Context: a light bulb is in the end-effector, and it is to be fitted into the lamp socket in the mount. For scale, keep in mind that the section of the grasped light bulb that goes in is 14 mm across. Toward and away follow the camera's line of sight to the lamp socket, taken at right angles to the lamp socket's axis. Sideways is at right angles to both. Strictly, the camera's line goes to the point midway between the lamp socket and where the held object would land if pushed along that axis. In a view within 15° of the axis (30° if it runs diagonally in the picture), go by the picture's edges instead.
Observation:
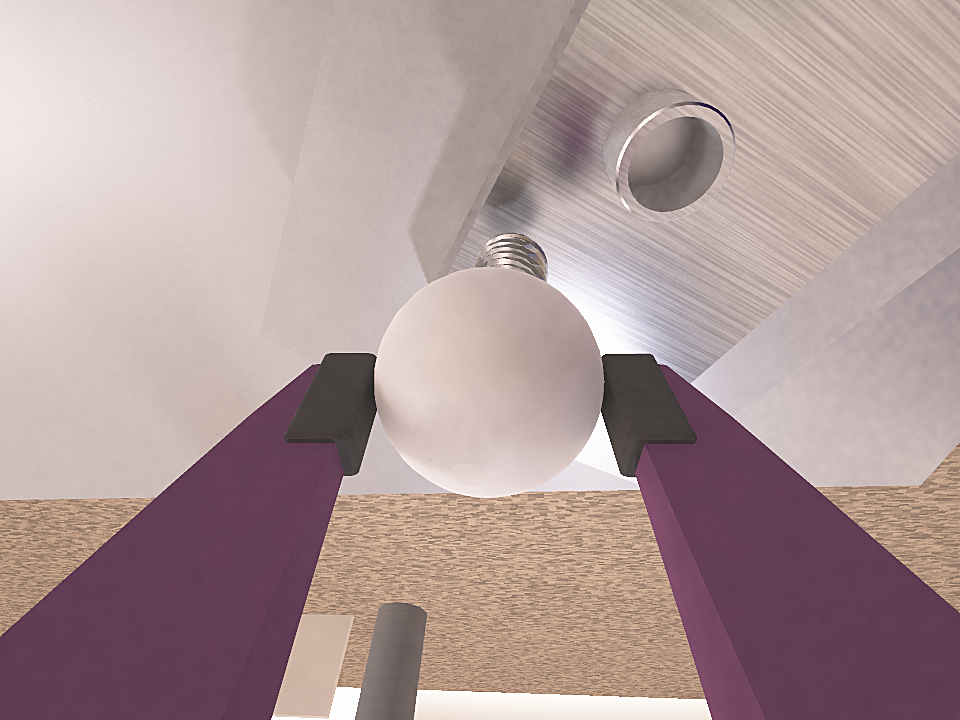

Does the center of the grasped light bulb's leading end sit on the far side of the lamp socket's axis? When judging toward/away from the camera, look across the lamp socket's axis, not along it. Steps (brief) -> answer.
Leading end at (512, 265), lamp socket at (674, 167)
Gap along the axis ≈ 0.9 mm
Pushed straight in, it lands at (512, 263)
Its miss has a component of 23.0 px away from the camera
Scale that way ≈ 5.26 px/mm
Offset = 23.0 / 5.26 = 4.4 mm
Answer: Yes
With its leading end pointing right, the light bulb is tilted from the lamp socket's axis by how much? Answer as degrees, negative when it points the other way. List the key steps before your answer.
Leading end at (512, 265)
30 mm back along its center line: (490, 371)
If it were straight, that would be at (513, 367)
The difference has a component of 23.0 px left
At about 6.92 px/mm, that's 23.0 / 6.92 = 3.3 mm
Its tail end leans asin(3.3 / 30) = 6° that way, so its leading end points right
Answer: 6
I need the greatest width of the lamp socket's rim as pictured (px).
107
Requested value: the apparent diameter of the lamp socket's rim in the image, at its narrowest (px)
82
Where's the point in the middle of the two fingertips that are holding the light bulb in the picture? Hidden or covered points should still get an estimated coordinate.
(488, 372)
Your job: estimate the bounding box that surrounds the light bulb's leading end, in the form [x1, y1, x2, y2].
[477, 232, 547, 295]
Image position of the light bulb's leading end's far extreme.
(526, 293)
